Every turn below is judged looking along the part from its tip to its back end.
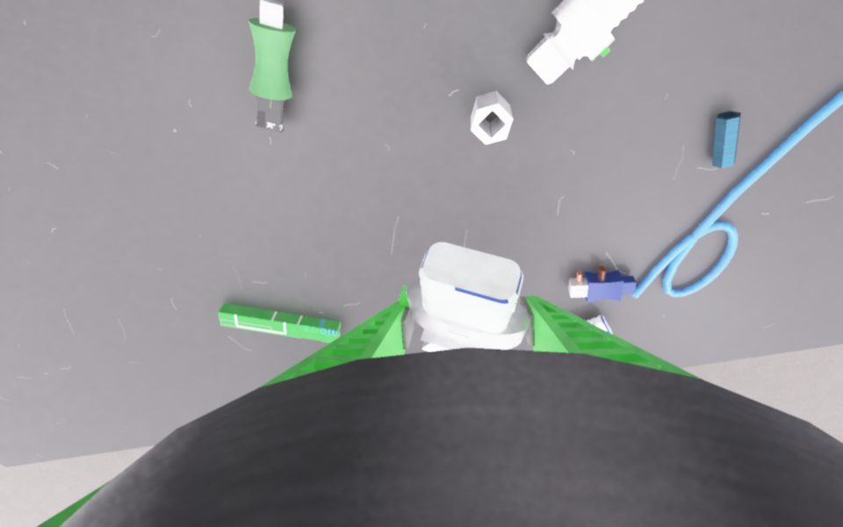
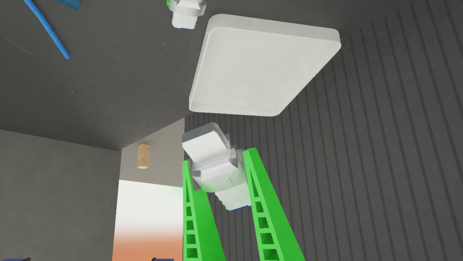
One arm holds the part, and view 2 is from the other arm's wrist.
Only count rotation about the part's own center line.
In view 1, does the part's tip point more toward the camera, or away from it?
Away

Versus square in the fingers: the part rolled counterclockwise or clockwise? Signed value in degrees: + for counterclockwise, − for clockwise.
+18.2
